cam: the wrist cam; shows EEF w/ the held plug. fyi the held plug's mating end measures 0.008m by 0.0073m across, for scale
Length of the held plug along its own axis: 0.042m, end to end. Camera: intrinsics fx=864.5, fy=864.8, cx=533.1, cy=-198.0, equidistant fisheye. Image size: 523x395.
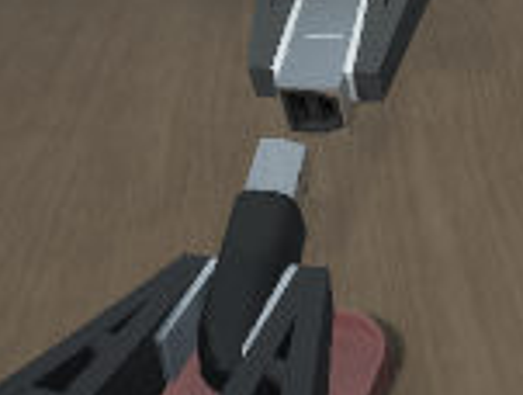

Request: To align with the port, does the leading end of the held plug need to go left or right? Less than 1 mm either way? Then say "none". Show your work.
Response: Tip at (287, 154), port at (313, 112)
Gap along the axis ≈ 10.2 mm
Pushed straight in, it lands at (299, 109)
Its miss has a component of 13.3 px left
Scale that way ≈ 5.93 px/mm
Offset = 13.3 / 5.93 = 2.2 mm
So: Right
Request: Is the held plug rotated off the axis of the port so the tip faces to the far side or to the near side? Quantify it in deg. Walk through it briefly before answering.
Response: If it were straight, the held plug would be seen about 52° from end-on
It's seen about 52° from end-on
Its rear end leans 52 - 52 = 0°
So: 0 degrees
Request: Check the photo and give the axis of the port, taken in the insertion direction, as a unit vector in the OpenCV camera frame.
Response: [0.00, -0.45, 0.89]
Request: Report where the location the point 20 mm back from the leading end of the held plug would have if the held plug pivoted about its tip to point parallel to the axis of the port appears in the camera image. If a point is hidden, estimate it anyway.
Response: (261, 255)
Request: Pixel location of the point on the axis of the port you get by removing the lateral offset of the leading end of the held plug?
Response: (301, 157)
